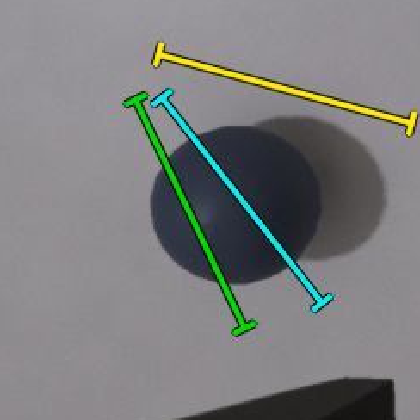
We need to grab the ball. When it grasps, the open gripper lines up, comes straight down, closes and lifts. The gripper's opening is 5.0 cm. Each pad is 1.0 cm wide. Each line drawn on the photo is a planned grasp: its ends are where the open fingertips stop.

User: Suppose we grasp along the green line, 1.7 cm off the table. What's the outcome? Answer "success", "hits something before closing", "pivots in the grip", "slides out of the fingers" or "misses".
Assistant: success
